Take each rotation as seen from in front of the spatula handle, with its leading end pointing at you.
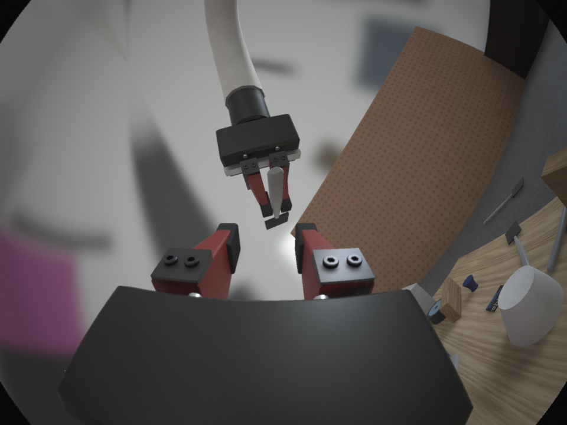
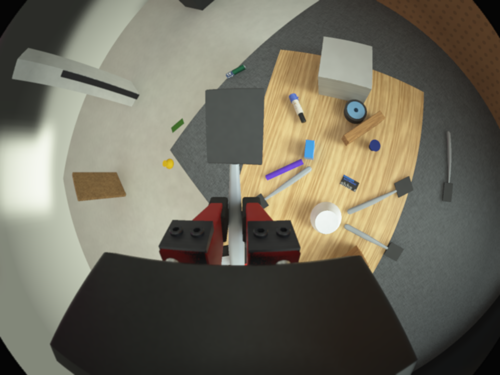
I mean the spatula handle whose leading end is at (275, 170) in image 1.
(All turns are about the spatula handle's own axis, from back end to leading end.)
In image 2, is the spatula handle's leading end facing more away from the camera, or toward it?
away
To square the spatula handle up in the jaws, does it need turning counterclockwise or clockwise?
clockwise
